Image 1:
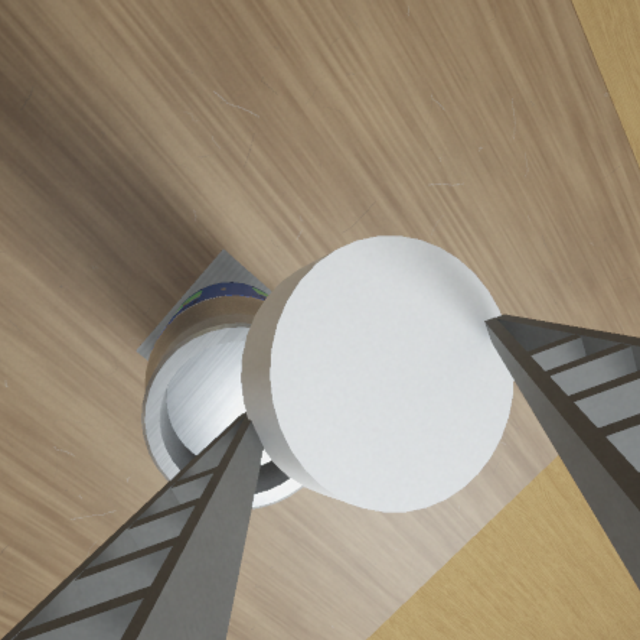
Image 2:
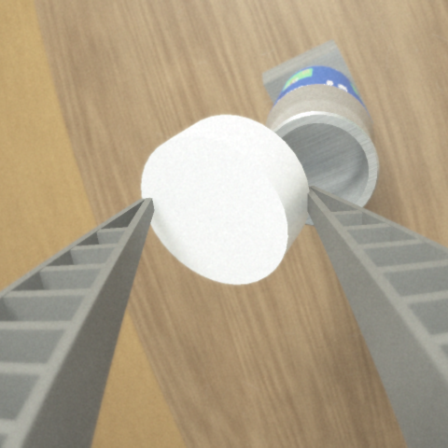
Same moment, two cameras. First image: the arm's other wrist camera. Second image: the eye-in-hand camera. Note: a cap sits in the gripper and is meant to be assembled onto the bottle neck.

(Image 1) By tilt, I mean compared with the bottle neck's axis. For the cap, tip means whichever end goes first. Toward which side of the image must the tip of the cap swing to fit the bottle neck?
Right
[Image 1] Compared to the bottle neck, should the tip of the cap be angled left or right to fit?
Right.
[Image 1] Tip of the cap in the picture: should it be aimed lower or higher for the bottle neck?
higher
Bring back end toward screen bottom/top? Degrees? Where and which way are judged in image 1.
Toward screen bottom, 11°
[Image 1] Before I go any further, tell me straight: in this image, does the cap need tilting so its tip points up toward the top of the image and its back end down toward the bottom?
Yes
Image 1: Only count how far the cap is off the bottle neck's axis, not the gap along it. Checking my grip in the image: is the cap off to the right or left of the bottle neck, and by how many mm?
Right, 21.3 mm
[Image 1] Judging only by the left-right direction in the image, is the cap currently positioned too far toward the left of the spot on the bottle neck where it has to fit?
No
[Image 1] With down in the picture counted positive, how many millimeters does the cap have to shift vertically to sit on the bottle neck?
9.7 mm
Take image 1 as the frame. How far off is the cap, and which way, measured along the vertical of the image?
9.7 mm toward the top
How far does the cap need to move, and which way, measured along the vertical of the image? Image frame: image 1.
9.7 mm toward the bottom
